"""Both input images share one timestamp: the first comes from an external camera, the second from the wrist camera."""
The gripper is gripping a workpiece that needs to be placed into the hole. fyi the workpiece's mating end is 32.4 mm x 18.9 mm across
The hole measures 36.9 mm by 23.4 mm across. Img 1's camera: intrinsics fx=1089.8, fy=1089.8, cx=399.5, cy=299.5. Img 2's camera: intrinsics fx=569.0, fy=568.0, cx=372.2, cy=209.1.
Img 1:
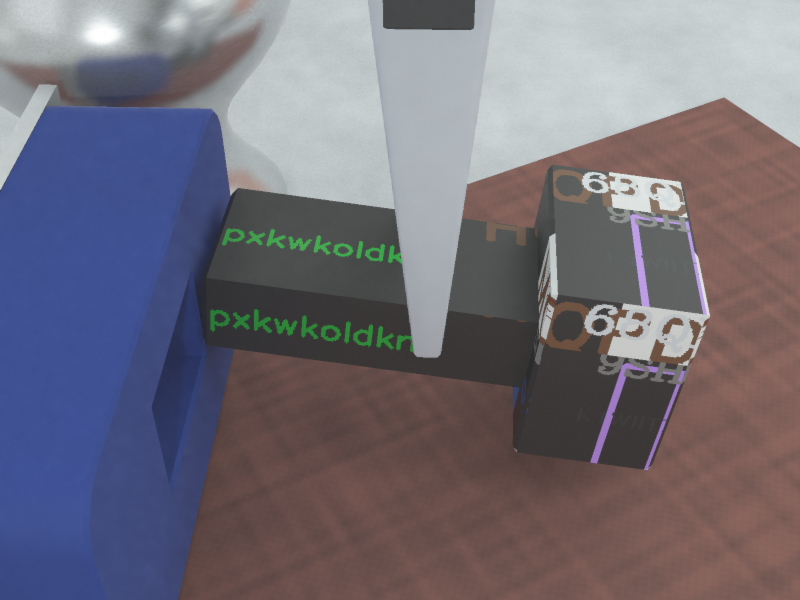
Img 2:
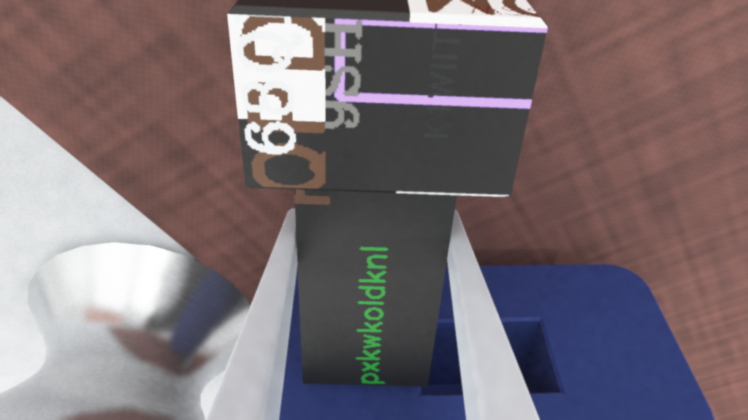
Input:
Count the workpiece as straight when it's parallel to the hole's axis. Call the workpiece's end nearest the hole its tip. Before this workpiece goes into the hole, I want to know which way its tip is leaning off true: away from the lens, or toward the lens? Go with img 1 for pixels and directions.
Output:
Toward the lens
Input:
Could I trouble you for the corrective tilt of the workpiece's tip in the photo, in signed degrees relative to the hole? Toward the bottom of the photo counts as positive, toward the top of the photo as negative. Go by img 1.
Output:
+6°
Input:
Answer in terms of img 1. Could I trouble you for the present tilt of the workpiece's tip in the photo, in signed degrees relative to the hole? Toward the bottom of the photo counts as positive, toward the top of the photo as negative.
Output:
-6°
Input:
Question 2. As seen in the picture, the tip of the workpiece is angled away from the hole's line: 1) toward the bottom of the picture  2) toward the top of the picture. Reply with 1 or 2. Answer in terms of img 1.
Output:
2
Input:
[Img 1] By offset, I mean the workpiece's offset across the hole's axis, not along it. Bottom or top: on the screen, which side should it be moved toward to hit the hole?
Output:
bottom
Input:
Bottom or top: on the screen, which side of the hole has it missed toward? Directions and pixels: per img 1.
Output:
top
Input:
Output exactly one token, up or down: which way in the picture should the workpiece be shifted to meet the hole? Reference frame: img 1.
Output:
down
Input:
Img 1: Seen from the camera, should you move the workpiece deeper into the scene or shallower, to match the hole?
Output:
Shallower
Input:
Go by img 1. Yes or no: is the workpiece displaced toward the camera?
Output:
No
